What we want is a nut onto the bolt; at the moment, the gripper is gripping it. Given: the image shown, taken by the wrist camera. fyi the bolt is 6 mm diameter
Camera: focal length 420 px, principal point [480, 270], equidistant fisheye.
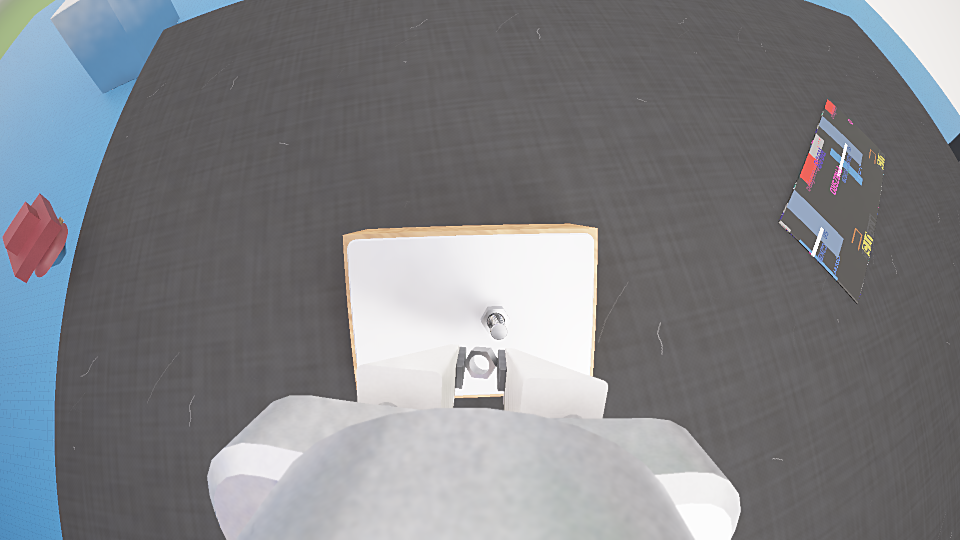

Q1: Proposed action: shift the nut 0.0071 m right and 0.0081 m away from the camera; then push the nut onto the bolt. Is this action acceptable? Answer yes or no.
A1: No. That move goes the wrong way. Tilt the nut's tail end 20° right and 6° away from the camera, pivoting on its leading end. Shift the nut 0.0071 m right and 0.0081 m towards the camera. Then guide it straight on.

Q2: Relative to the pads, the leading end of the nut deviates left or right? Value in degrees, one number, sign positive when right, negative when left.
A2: 17
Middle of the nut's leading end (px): [483, 360]
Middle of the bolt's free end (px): [499, 332]
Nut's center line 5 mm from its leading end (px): [479, 364]
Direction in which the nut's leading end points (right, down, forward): [0.31, -0.11, 0.94]
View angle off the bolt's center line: 18°
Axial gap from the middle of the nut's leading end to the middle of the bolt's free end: 0.0020 m
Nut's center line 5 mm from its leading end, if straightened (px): [484, 365]
